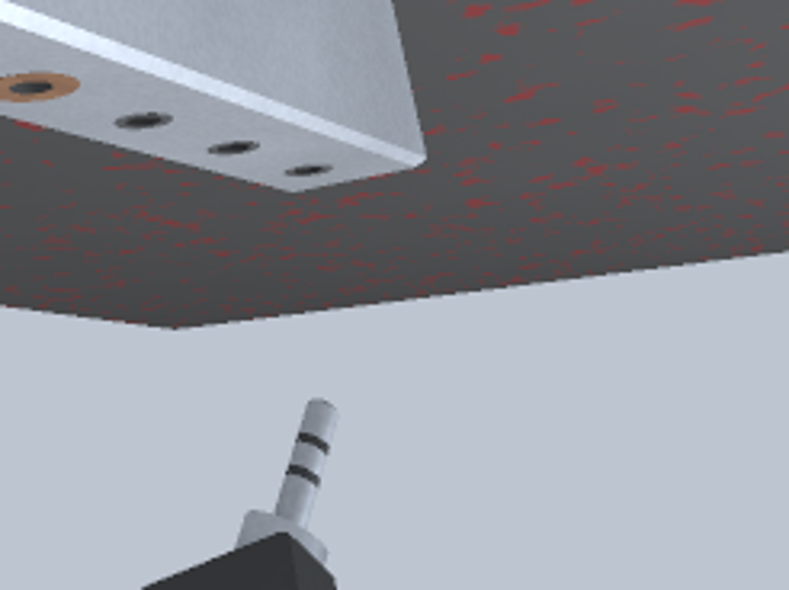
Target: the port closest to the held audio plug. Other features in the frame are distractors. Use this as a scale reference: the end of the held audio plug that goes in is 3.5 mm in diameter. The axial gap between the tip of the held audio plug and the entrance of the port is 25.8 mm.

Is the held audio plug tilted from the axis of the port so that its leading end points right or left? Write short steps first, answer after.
Leading end at (324, 404)
10 mm back along its center line: (297, 495)
If it were straight, that would be at (341, 509)
The difference has a component of 40.7 px left
At about 9.62 px/mm, that's 40.7 / 9.62 = 4.2 mm
Its back end leans asin(4.2 / 10) = 25° that way, so its leading end points right
Final answer: Right

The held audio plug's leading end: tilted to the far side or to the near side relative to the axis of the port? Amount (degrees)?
Far side, 22°

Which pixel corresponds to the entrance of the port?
(308, 170)

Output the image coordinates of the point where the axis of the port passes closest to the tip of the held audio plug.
(349, 403)

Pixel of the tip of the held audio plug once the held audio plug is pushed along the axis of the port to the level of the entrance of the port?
(285, 167)
